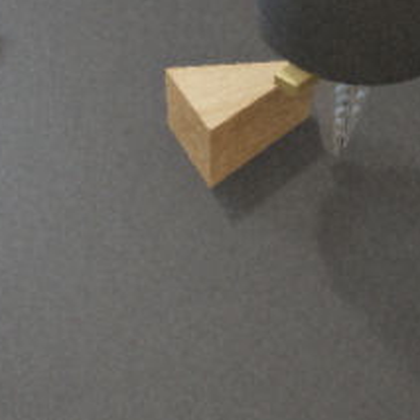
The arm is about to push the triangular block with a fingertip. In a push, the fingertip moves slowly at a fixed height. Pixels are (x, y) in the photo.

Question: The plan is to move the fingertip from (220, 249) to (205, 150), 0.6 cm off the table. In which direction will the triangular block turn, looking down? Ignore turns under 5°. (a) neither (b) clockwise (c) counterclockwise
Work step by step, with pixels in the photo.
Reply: In the photo, it goes mostly up.
The center of mass is at (231, 114). Projected to the push's height, it's at (231, 131).
The push's line passes left of the center of mass.
Pushing up, left of the center of mass, turns it clockwise.
Answer: b
